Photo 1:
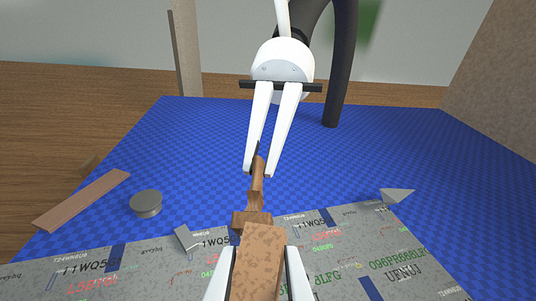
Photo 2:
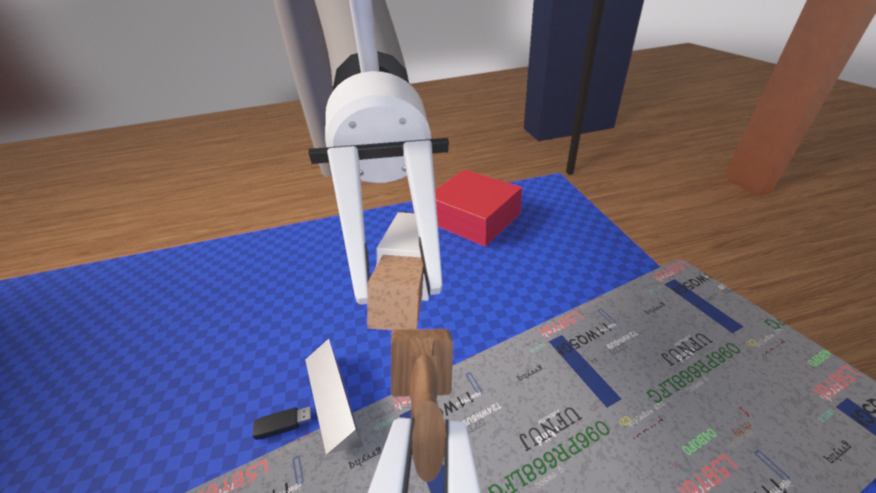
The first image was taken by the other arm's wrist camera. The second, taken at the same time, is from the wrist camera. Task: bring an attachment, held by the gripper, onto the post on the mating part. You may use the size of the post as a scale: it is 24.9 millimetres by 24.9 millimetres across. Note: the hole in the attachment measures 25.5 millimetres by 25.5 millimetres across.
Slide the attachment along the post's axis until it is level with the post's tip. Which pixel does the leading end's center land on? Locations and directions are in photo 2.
[421, 351]
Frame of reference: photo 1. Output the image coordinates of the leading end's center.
[252, 233]
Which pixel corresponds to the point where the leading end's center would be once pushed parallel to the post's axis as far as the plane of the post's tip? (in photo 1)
[251, 237]
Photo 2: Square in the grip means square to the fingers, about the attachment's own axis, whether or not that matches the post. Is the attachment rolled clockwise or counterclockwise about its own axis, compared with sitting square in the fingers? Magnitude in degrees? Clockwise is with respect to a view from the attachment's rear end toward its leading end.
0°
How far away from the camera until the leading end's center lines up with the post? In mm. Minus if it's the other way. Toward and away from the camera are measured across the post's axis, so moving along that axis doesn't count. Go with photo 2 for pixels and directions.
-22
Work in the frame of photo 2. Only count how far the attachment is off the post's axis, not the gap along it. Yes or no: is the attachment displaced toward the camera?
No
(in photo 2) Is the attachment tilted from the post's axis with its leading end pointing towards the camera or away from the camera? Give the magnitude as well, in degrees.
away, 6°
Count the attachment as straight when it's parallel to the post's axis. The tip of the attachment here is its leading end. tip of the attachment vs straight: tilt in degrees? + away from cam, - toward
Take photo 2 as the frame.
+6°
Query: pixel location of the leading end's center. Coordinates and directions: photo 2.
[420, 355]
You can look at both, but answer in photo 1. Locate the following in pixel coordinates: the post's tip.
[267, 230]
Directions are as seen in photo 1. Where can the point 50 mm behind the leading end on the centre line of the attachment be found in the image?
[258, 173]
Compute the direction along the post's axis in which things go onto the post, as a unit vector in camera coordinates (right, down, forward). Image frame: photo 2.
[0.03, -0.31, 0.95]
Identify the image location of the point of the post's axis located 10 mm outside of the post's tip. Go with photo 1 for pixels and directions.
[270, 216]
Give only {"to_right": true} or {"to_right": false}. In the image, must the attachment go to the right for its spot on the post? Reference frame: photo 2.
{"to_right": false}
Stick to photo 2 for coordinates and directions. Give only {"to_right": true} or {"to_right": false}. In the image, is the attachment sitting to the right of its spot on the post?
{"to_right": true}
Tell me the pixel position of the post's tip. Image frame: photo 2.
[392, 307]
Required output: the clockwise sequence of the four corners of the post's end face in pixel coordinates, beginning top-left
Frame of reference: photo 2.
[367, 283], [418, 286], [416, 331], [367, 328]
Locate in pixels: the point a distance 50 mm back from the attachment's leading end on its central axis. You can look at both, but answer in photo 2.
[427, 424]
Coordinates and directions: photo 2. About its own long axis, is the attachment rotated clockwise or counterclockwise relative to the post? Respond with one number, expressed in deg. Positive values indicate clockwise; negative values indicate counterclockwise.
-2
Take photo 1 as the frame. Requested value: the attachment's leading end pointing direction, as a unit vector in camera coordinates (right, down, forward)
[-0.06, 0.86, -0.51]
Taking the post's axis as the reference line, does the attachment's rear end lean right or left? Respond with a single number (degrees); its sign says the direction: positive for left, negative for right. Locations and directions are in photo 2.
-6
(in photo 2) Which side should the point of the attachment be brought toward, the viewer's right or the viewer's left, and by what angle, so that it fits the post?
The viewer's right, 6°
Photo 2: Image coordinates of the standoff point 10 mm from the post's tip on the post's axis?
[389, 317]
